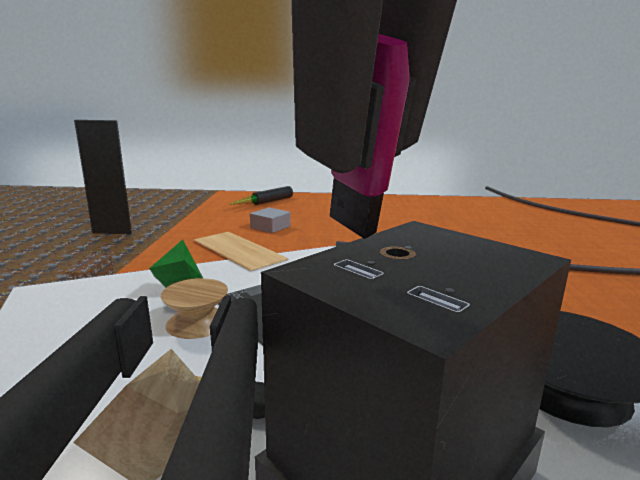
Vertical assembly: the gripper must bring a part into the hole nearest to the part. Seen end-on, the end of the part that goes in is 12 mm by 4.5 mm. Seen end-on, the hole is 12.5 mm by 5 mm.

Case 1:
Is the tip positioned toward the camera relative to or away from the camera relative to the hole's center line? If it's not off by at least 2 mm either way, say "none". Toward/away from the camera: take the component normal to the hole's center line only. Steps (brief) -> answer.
Tip at (352, 224), hole at (358, 268)
Gap along the axis ≈ 13.0 mm
Pushed straight in, it lands at (350, 273)
Its miss has a component of 5.4 px toward the camera
Scale that way ≈ 1.52 px/mm
Offset = 5.4 / 1.52 = 3.6 mm
=> Toward
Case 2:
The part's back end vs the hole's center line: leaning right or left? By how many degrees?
Right, 5°
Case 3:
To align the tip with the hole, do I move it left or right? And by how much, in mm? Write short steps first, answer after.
Tip at (352, 224), hole at (358, 268)
Gap along the axis ≈ 13.0 mm
Pushed straight in, it lands at (350, 273)
Its miss has a component of 7.7 px left
Scale that way ≈ 3.9 px/mm
Offset = 7.7 / 3.9 = 2.0 mm
=> Right, 2.0 mm
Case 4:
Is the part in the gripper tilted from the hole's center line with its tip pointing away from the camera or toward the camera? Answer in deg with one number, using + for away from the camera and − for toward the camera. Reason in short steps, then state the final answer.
If it were straight, the part would be seen about 73° from end-on
It's seen about 55° from end-on
Its back end leans 73 - 55 = 18° toward the camera, so its tip points away from the camera
=> 18
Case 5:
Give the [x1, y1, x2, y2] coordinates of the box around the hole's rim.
[334, 259, 383, 278]
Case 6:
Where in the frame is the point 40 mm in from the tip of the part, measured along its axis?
(377, 51)
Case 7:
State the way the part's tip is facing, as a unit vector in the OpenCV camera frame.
[-0.07, 0.80, 0.60]
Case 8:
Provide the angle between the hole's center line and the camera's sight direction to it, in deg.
67°
